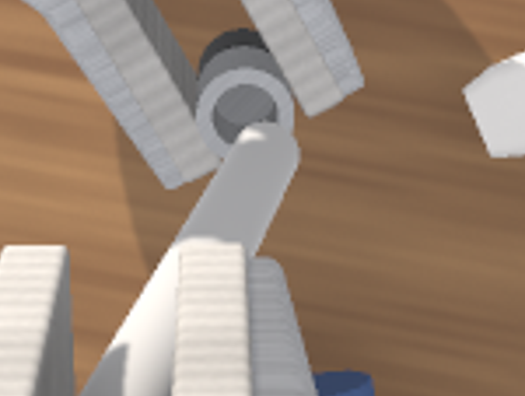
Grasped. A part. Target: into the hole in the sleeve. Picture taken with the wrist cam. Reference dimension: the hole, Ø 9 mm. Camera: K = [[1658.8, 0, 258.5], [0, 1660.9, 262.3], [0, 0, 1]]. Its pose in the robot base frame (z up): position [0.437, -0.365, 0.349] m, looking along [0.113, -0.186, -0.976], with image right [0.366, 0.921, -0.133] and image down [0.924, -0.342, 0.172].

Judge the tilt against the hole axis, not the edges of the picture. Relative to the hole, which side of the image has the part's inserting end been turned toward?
Right
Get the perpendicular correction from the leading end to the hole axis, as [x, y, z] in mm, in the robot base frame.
[-3.4, -1.4, 0.9]
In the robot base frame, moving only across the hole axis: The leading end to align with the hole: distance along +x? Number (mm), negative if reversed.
-3.4
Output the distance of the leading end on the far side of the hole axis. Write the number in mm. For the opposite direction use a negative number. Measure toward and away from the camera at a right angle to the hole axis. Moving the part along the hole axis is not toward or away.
2.9
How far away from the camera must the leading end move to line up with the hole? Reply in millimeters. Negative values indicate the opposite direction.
-2.9
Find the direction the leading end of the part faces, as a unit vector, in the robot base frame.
[-0.17, 0.11, -0.98]
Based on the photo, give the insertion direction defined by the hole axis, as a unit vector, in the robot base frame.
[-0.24, -0.07, -0.97]
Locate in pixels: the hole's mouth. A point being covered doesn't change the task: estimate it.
(245, 116)
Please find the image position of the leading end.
(266, 153)
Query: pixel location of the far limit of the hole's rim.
(248, 148)
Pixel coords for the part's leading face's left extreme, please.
(234, 154)
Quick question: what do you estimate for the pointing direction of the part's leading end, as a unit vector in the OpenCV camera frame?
[0.17, -0.36, 0.92]
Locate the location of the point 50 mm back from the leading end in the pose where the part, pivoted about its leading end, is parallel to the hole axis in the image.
(281, 301)
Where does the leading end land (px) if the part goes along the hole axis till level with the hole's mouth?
(265, 135)
